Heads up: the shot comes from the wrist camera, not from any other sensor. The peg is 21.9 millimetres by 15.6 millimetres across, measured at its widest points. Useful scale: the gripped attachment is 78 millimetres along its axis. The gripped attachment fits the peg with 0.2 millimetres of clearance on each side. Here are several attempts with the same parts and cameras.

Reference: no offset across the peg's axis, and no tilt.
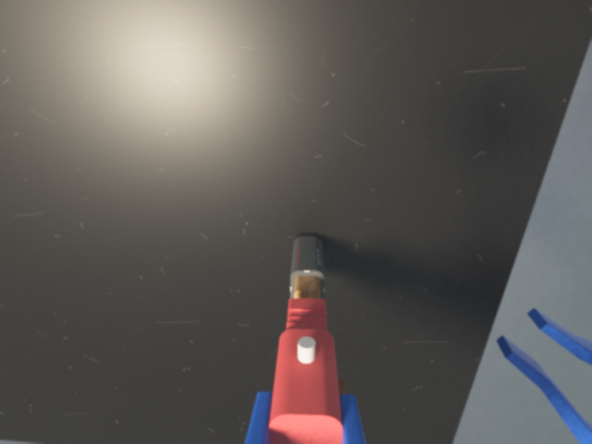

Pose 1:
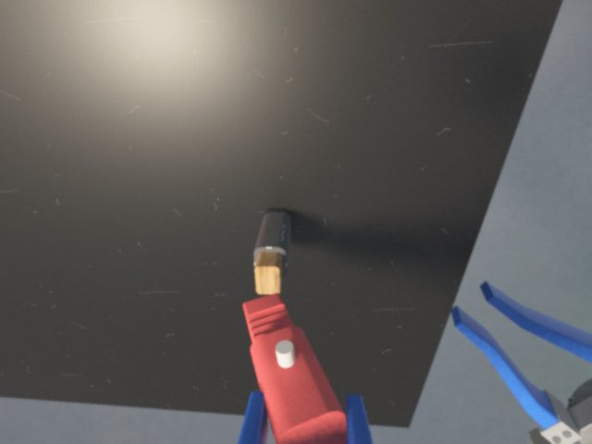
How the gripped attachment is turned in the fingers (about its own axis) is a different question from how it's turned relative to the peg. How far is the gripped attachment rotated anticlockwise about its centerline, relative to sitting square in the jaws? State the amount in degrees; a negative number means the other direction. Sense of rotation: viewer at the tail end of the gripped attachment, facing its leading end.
7

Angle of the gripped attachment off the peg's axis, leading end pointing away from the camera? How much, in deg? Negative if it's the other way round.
6

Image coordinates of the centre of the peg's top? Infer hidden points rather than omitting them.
(267, 280)

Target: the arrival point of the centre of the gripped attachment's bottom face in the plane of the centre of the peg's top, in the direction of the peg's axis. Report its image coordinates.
(270, 282)

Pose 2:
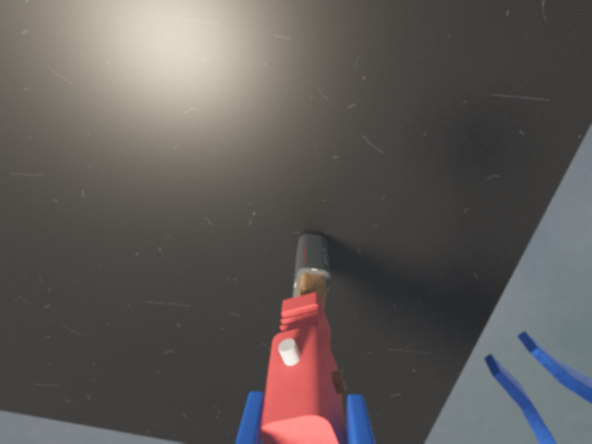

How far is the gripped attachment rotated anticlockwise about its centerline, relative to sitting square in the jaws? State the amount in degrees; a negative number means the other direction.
18

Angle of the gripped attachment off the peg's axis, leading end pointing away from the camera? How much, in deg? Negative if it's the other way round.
-2

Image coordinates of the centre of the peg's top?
(311, 304)

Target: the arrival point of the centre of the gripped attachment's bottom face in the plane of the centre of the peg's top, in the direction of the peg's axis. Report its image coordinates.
(307, 301)

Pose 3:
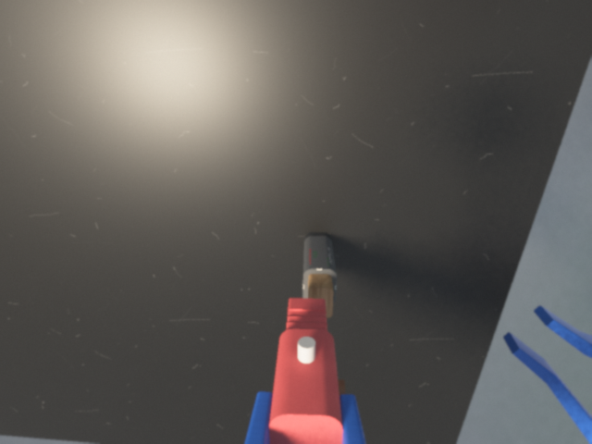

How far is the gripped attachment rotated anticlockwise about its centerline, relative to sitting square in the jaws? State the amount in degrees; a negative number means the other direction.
0

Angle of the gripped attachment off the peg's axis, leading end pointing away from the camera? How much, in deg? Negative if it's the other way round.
0

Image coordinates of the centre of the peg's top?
(320, 303)

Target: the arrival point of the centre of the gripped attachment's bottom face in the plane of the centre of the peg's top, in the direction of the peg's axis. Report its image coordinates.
(307, 300)

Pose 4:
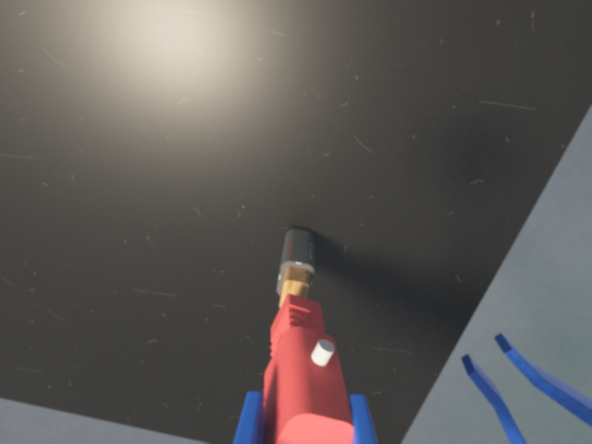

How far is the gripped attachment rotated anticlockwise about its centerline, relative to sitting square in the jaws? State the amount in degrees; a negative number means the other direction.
-23

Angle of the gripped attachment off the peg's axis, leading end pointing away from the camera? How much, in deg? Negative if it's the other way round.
-1

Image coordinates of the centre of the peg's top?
(294, 296)

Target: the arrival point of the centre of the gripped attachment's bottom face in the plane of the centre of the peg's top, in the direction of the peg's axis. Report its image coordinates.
(296, 299)

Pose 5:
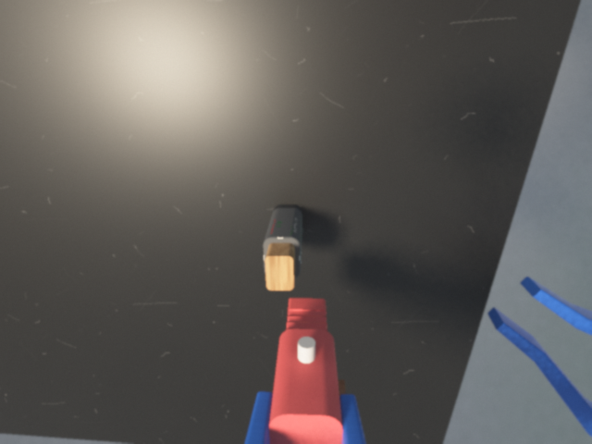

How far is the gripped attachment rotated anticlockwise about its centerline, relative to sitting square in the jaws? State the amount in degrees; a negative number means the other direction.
0

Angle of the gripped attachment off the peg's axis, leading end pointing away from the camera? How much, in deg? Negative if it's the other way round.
0

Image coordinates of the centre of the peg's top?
(279, 273)

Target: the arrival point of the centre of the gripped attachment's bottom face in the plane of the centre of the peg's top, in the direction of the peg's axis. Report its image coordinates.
(307, 313)

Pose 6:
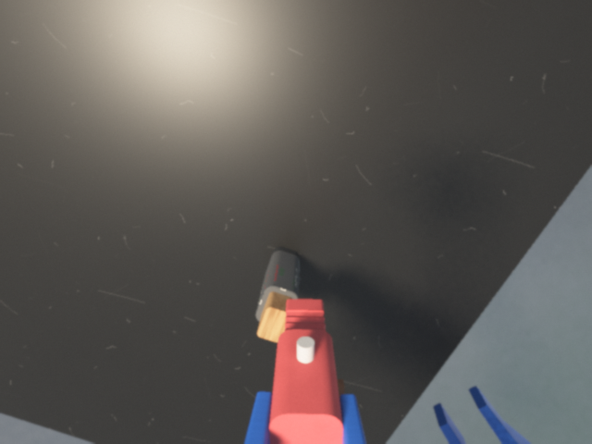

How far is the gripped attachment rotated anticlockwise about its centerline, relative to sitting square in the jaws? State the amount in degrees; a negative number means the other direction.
0

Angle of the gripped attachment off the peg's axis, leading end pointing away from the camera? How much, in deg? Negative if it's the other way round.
-1

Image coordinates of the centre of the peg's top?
(274, 325)

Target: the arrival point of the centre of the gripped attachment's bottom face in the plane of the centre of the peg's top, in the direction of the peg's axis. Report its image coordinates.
(304, 318)

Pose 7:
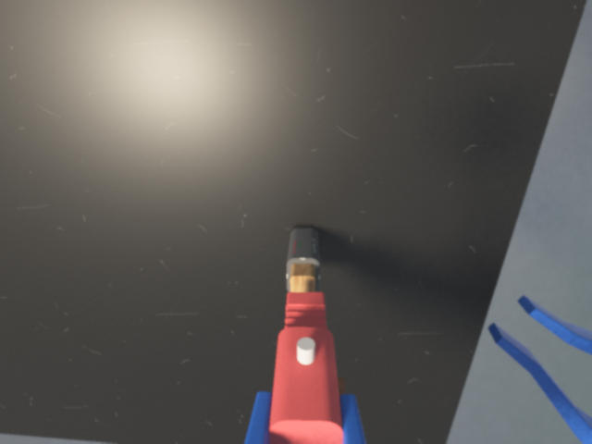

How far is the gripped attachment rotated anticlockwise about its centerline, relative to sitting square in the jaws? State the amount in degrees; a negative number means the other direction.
0

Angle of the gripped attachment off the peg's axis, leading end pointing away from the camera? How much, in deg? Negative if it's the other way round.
-5

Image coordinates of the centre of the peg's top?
(302, 291)

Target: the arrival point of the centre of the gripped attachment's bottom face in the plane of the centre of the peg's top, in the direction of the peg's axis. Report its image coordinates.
(306, 291)
